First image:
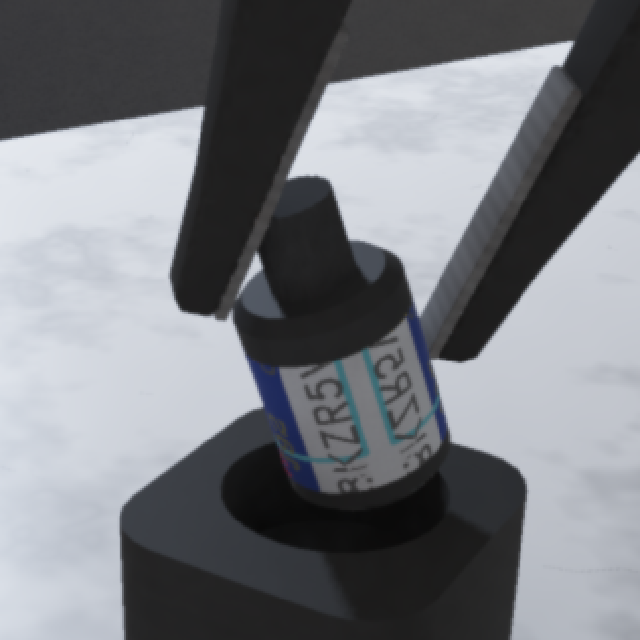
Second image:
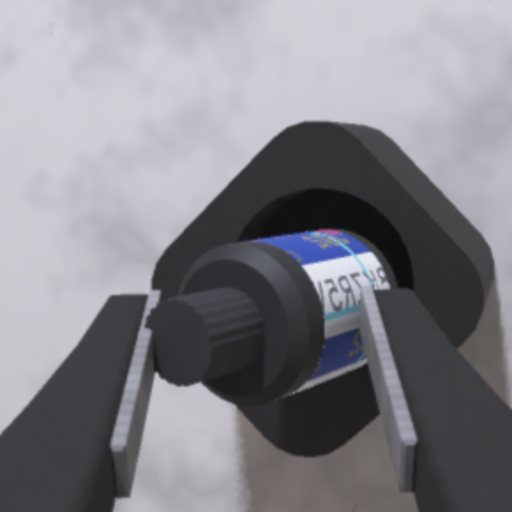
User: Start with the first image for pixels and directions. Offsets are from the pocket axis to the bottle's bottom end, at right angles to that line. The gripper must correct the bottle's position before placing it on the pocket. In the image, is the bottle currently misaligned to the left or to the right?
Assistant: To the right
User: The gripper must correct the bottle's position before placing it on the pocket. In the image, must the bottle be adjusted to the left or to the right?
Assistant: To the left
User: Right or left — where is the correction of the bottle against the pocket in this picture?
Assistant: Left
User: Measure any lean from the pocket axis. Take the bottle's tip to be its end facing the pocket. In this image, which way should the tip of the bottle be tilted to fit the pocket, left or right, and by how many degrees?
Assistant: Left, 17 degrees
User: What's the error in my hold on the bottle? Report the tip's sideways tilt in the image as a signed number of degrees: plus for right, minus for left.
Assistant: 17°
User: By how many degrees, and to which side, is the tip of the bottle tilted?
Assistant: 17° to the right
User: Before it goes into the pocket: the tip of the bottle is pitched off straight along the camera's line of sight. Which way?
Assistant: Away from the lens
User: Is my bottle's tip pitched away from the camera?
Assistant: Yes.
